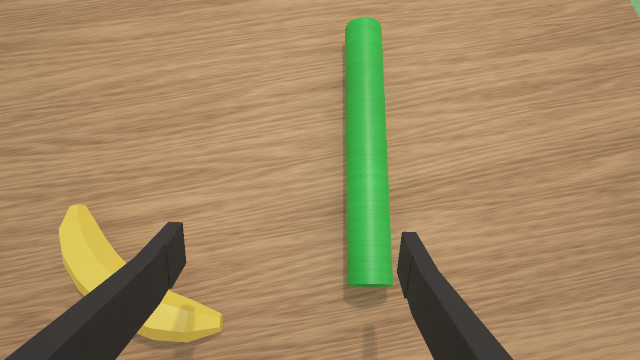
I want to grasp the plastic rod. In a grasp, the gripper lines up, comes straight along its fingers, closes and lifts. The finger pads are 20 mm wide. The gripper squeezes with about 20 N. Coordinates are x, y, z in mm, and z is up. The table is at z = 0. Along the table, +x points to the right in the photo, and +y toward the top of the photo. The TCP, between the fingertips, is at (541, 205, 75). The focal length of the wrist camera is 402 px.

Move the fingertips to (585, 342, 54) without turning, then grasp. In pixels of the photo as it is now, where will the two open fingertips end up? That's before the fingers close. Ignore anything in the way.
(296, 16) and (451, 23)

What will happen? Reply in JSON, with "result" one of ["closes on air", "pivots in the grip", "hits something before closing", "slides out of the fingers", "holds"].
{"result": "closes on air"}

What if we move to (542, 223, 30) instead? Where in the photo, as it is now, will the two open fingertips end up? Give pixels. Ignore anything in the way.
(215, 224) and (382, 231)

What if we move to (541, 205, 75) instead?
(185, 243) and (399, 252)

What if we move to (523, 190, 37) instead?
(168, 285) and (349, 292)

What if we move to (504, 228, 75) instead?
(107, 191) and (313, 199)

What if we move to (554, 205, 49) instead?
(228, 252) and (414, 260)

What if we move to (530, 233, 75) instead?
(167, 179) and (371, 187)

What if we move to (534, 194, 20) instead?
(201, 281) and (368, 288)

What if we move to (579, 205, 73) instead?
(275, 244) and (486, 253)
